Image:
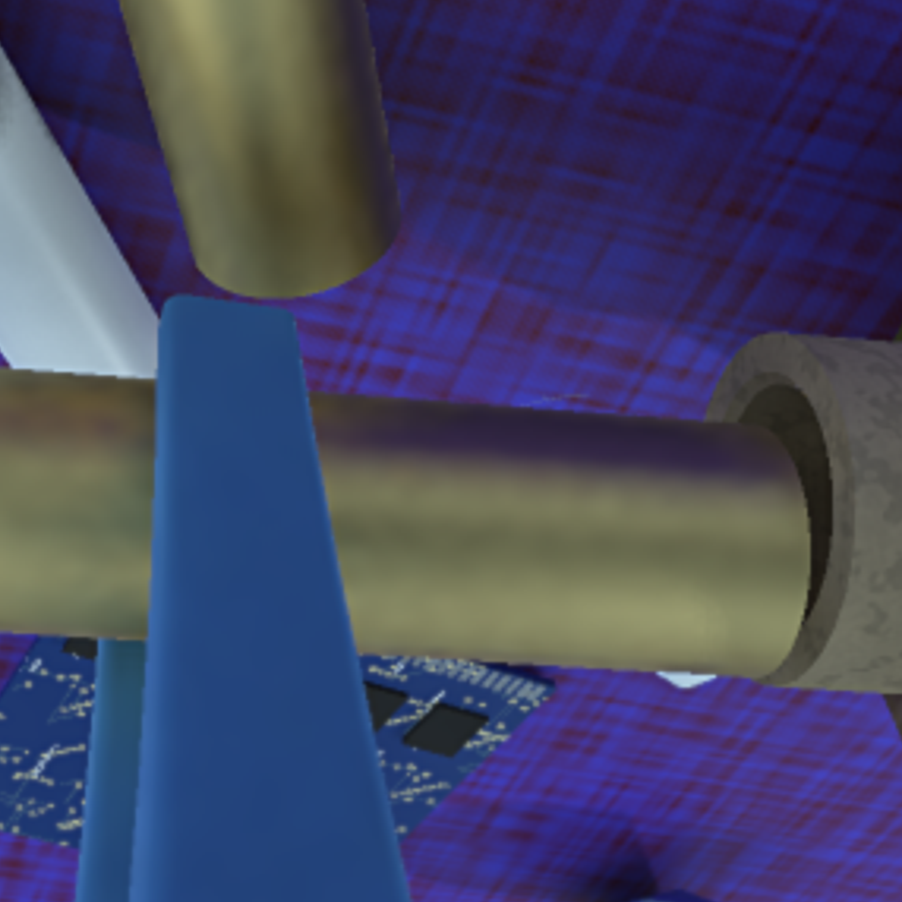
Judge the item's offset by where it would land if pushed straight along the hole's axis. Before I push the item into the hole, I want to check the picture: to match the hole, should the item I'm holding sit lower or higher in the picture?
higher

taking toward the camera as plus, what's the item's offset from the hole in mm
+2.0 mm

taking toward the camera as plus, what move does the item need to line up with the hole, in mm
-2.0 mm
